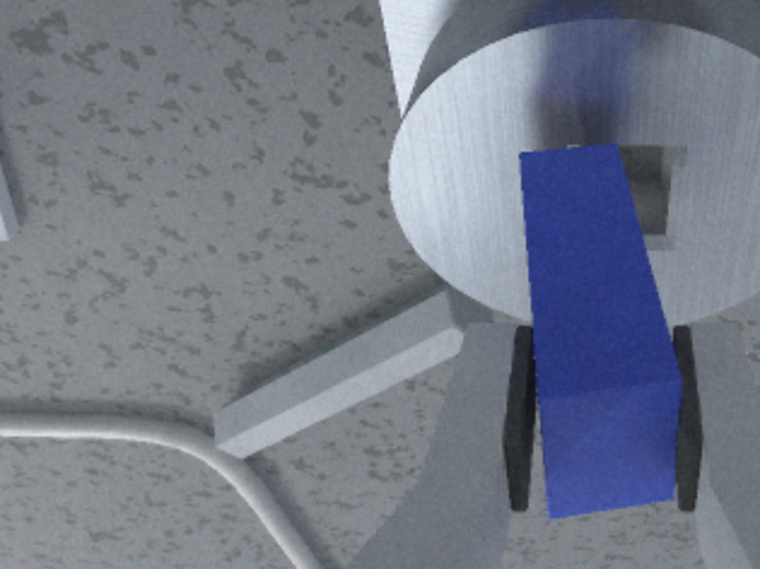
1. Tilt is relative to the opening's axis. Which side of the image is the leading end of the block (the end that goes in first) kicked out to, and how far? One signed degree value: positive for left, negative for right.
8°

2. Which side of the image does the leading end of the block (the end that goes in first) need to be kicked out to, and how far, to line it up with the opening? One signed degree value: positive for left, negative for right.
-8°

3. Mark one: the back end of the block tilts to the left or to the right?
right

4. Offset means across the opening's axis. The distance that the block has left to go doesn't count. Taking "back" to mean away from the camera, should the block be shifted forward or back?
back

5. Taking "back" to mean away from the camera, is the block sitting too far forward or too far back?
too far forward

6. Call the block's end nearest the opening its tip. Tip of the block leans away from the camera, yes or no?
Yes

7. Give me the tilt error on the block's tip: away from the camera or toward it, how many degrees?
Away from the camera, 6°

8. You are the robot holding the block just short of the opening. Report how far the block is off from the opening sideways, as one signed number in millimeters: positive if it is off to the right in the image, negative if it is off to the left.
-9.3 mm
